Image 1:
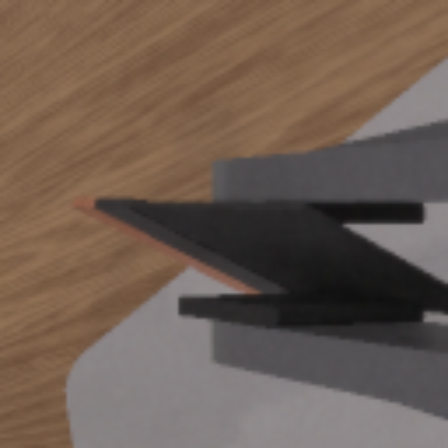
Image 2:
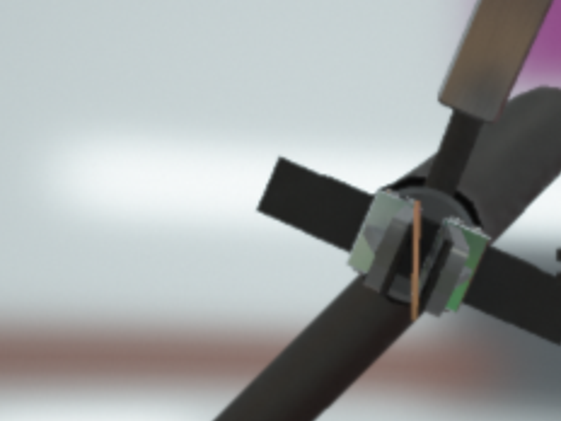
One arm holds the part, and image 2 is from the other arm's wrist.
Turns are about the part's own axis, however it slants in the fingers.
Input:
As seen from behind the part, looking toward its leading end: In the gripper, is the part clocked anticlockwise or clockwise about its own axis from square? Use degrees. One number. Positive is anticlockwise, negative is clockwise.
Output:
-23
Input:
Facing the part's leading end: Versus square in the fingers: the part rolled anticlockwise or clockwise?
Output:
anticlockwise
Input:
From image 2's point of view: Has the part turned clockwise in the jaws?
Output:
no
